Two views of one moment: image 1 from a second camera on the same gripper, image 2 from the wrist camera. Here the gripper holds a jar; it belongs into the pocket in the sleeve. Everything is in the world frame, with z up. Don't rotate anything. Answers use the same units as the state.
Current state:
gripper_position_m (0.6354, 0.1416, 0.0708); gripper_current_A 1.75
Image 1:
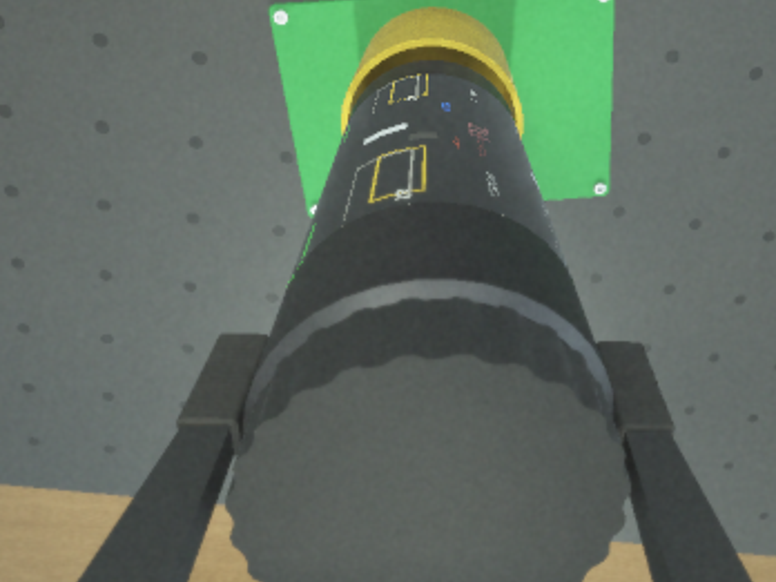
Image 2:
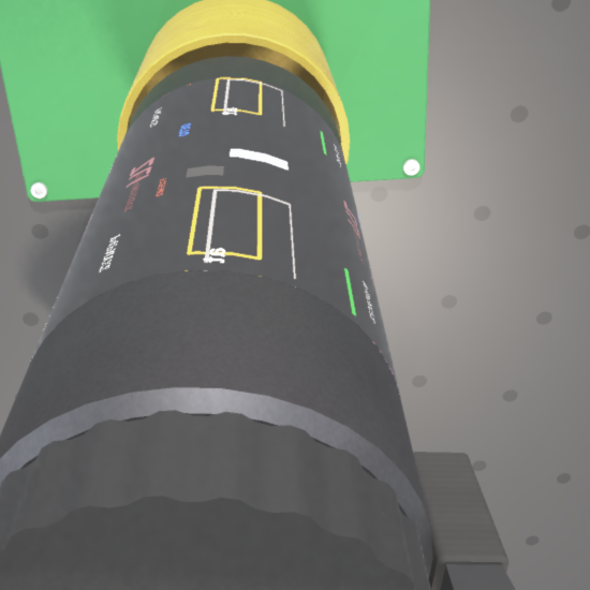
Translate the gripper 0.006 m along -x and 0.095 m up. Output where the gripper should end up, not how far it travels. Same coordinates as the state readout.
(0.6294, 0.1416, 0.1658)
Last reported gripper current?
1.75 A
